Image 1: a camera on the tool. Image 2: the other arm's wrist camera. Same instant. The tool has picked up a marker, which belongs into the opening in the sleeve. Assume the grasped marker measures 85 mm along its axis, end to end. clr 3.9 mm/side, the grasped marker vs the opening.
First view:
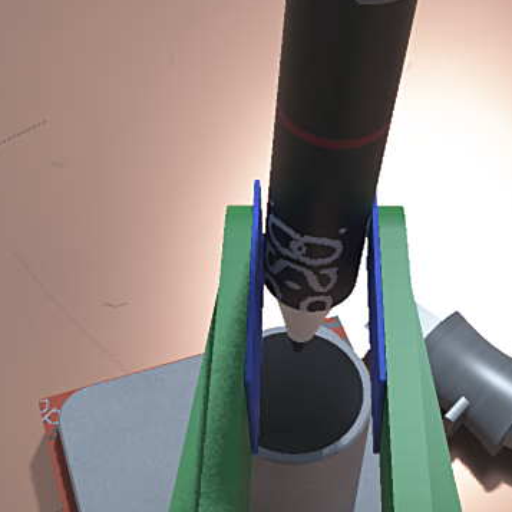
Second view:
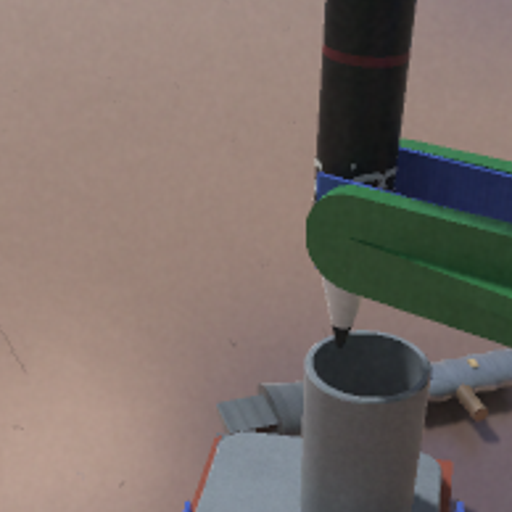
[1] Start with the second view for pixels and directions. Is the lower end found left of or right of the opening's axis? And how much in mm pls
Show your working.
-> Lower end at [339, 345], opening at [368, 364]
Gap along the axis ≈ 1.5 mm
Pushed straight in, it lands at [339, 352]
Its miss has a component of 29.6 px left
Scale that way ≈ 5.2 px/mm
Offset = 29.6 / 5.2 = 5.7 mm
Answer: Left, 5.7 mm

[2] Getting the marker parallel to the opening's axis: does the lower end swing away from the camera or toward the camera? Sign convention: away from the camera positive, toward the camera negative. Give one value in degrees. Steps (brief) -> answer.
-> If it were straight, the marker would be seen about 57° from end-on
It's seen about 60° from end-on
Its upper end leans 60 - 57 = 3° away from the camera, so its lower end points toward the camera
Answer: 3

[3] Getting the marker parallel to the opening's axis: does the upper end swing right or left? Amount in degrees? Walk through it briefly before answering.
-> Lower end at [339, 345]
50 mm back along its center line: [365, 64]
If it were straight, that would be at [357, 68]
The difference has a component of 7.2 px right
At about 6.44 px/mm, that's 7.2 / 6.44 = 1.1 mm
Its upper end leans asin(1.1 / 50) = 1° that way, so its lower end points left
Answer: Left, 1°

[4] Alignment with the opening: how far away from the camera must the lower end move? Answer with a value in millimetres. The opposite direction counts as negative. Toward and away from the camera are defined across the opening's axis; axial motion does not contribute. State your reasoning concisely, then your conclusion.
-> The second view: lower end at [339, 345], opening at [368, 364]
The first view: lower end at [297, 348], opening at [293, 390]
Let g be the gap along the axis, d the offset away from the second view's camera, and s the offset to the right in the second view
s ≈ -5.7 mm
In the second view it looks 3.0 mm out along the axis: 0.83 g + 0.56 d + 0.01 s = 3.0
In the first view it looks 0.3 mm across the axis (right is positive): 0.89 d + 0.45 s = 0.3
Solving: g = 1.5 mm, d = 3.2 mm
Answer: -3.2
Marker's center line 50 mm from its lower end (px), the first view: [333, 115]
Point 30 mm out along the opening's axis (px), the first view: [300, 270]
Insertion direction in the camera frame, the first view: [-0.05, 0.63, 0.77]
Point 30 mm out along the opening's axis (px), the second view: [381, 213]
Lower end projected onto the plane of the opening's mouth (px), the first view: [297, 353]

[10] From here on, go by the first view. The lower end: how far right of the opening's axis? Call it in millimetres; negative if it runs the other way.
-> 0.3
